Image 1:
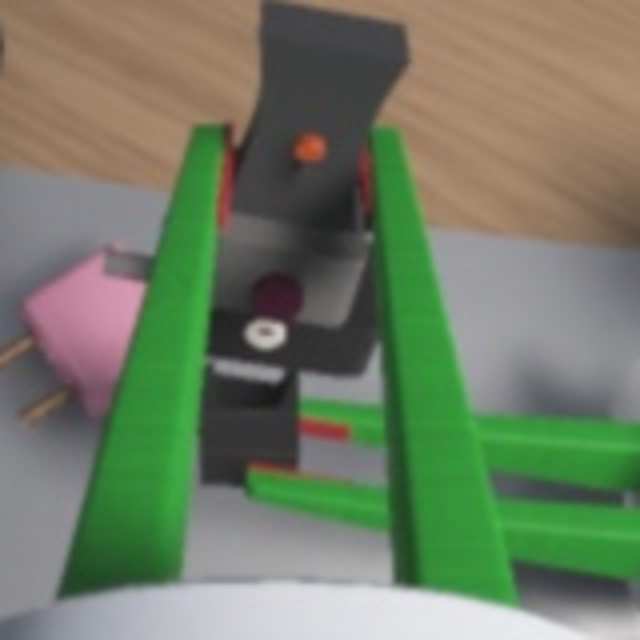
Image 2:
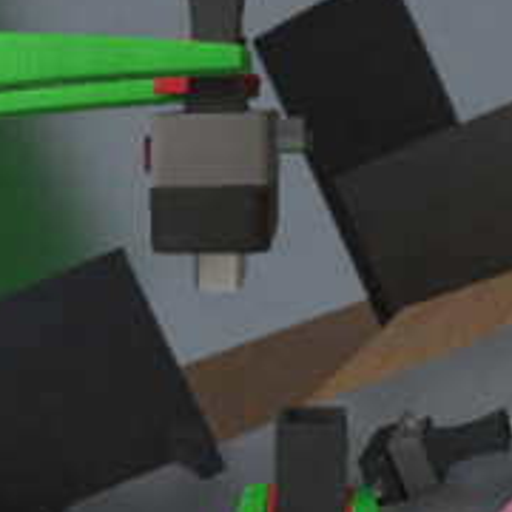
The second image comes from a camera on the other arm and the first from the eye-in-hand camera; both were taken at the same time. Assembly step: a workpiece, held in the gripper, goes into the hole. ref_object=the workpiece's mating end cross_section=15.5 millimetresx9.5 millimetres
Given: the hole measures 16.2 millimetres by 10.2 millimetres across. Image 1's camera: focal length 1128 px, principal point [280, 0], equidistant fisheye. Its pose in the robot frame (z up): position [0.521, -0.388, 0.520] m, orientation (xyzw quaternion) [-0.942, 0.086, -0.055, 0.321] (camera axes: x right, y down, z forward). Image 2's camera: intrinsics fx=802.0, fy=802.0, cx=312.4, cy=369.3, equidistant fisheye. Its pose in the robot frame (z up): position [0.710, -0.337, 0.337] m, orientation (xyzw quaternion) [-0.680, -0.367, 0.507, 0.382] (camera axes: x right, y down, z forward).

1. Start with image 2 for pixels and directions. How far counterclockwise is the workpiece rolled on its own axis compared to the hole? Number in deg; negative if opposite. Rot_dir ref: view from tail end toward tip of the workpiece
0
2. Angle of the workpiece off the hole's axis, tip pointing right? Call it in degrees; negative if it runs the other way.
2
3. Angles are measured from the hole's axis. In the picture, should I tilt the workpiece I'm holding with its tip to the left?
Yes
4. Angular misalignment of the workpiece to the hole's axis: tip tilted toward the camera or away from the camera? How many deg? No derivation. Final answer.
11° away
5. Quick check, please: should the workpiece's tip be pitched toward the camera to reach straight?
Yes
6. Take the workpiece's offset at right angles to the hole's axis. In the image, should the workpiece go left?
No
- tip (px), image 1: [248, 358]
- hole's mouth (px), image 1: [249, 387]
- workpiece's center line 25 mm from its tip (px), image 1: [275, 255]
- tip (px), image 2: [221, 283]
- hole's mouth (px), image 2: [312, 415]
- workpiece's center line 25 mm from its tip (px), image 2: [218, 167]
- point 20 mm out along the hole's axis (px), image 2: [315, 324]
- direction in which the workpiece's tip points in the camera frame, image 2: [-0.01, 0.94, 0.35]
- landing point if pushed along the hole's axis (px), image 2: [219, 413]
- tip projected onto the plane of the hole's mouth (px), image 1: [249, 461]
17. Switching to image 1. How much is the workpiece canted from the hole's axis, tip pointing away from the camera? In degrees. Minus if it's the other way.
2
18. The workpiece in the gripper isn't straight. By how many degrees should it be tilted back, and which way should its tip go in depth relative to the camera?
2°, tip toward the camera
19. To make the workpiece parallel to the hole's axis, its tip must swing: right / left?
right
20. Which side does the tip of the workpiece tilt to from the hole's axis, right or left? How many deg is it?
11° left
